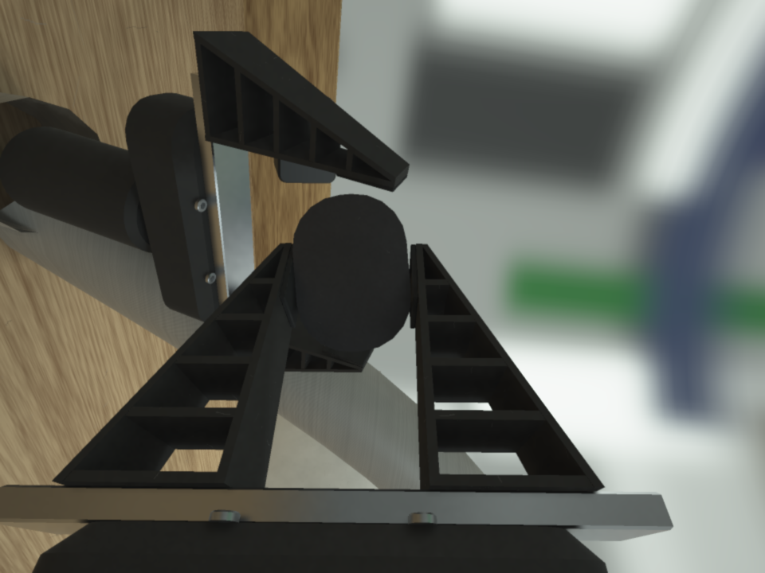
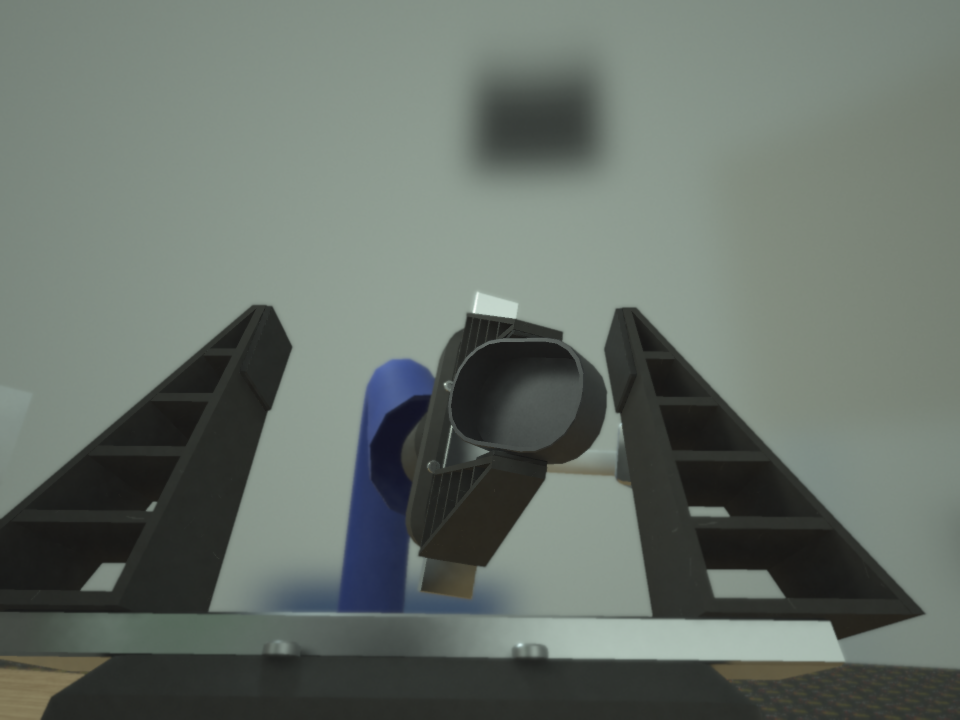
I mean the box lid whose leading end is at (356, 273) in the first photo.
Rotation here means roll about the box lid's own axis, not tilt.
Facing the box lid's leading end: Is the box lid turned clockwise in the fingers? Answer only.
Yes

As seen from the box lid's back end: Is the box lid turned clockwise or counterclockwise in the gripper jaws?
Counterclockwise

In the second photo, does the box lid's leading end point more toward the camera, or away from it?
Toward
